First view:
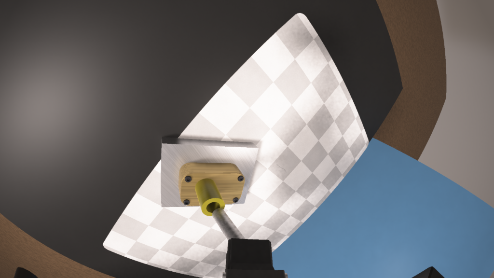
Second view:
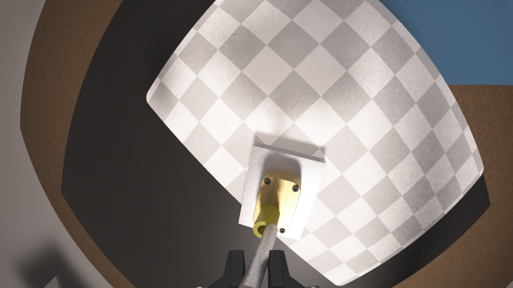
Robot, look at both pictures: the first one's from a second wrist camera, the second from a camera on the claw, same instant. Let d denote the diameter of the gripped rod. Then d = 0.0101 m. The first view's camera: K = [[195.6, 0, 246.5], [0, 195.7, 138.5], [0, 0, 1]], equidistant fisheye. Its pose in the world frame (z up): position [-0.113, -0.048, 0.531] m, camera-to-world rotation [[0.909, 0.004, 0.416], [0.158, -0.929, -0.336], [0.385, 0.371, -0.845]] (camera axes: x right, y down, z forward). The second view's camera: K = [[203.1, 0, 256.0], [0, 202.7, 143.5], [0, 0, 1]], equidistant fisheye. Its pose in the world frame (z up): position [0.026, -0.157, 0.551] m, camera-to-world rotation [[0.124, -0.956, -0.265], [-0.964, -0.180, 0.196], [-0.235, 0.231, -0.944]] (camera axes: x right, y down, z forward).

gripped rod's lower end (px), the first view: (218, 213)
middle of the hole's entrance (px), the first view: (213, 207)
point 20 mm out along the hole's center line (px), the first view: (221, 226)
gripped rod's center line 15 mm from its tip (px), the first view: (227, 226)
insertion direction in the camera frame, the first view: [-0.39, -0.37, 0.85]
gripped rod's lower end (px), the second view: (271, 229)
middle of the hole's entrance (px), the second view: (264, 230)
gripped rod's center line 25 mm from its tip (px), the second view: (265, 246)
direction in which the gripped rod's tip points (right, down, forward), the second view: [0.23, -0.08, 0.97]
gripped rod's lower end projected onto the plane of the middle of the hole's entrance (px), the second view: (271, 228)
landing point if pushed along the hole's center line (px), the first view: (217, 212)
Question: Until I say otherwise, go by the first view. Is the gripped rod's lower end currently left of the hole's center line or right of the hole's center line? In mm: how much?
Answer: 2 mm right
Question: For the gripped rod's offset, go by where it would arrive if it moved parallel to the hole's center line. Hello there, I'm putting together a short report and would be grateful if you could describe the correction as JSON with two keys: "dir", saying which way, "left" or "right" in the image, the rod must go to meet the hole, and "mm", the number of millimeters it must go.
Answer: {"dir": "left", "mm": 2}
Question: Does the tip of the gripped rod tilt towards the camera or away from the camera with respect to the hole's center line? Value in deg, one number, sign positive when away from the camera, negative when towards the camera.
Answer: -2.2
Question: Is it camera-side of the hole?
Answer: No.
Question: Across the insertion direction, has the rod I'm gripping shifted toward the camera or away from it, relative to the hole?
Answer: It has shifted away from the camera.
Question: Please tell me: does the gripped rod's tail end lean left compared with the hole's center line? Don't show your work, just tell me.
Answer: no
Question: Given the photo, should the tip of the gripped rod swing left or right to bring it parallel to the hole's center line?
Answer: right
